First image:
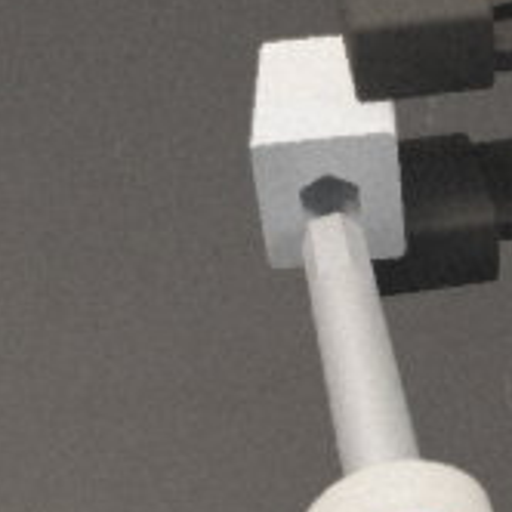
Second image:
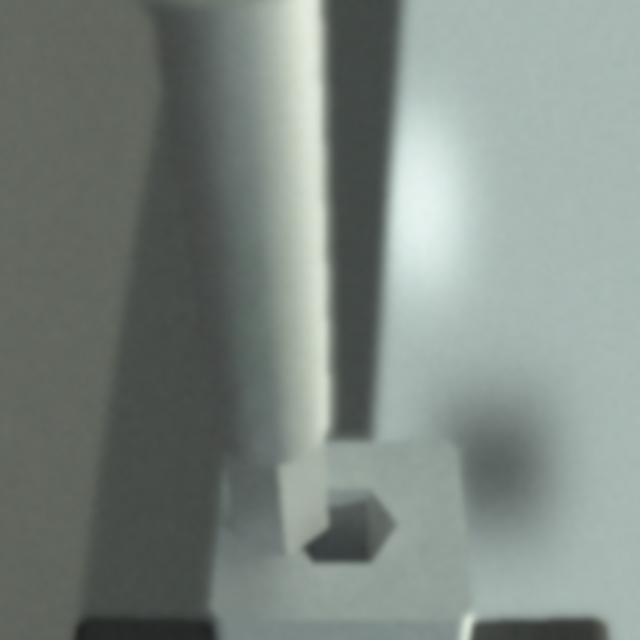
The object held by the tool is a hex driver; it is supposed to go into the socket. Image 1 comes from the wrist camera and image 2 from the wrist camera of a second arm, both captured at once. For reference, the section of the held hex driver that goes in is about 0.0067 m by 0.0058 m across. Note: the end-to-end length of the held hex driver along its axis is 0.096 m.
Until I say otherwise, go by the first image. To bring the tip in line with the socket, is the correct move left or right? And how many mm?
0 mm

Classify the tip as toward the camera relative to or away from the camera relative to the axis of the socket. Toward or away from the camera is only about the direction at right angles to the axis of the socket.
away

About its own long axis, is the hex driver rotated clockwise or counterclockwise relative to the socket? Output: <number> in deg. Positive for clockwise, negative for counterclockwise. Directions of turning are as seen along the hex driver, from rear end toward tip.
19

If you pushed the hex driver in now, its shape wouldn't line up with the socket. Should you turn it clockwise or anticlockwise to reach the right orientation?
Turn it anticlockwise.

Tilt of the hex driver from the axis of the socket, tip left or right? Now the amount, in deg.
left, 6 deg

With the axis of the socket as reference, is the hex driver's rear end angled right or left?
right
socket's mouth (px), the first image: (330, 202)
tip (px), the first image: (331, 236)
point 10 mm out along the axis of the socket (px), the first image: (330, 258)
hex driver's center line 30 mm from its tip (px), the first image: (373, 429)
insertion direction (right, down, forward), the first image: [-0.10, -0.72, 0.69]
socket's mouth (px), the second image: (341, 524)
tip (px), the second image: (278, 516)
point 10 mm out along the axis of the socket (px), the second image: (341, 413)
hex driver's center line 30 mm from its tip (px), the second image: (244, 128)
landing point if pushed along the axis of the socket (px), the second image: (278, 520)
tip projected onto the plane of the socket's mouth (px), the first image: (331, 233)

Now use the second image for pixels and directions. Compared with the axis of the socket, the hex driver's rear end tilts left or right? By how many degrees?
left, 1 deg
